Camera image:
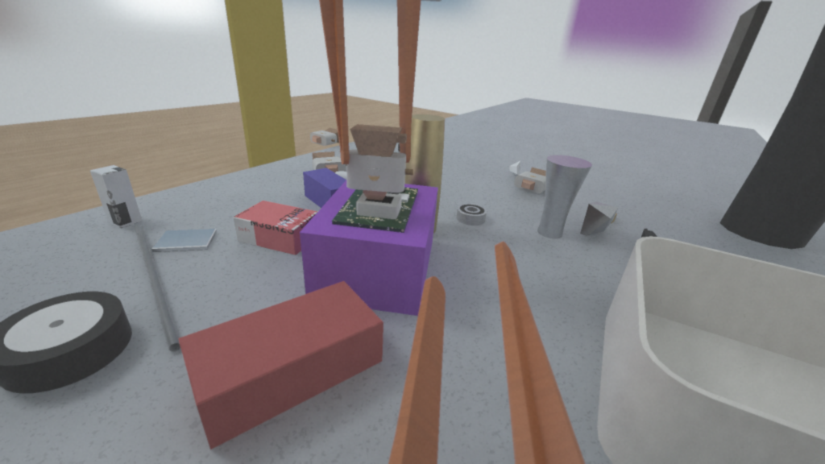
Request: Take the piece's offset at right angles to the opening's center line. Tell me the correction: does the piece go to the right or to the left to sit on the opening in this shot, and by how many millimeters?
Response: To the right, 2.6 millimeters

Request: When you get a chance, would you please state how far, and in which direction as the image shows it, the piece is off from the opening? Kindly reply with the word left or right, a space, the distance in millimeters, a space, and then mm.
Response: left 2.6 mm

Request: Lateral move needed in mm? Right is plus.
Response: 2.6 mm

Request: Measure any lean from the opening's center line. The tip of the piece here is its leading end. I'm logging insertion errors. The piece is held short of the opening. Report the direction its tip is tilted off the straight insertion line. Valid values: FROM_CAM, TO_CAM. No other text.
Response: TO_CAM

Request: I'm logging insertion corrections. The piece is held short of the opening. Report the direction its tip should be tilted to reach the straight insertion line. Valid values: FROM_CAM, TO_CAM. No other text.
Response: FROM_CAM

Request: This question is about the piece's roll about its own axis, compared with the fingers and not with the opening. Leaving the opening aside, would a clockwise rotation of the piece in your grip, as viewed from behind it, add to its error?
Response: Yes

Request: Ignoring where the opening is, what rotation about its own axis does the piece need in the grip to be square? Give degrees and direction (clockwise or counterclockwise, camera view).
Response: 25° counterclockwise

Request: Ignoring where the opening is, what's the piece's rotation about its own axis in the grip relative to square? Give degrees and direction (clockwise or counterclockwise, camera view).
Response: 25° clockwise
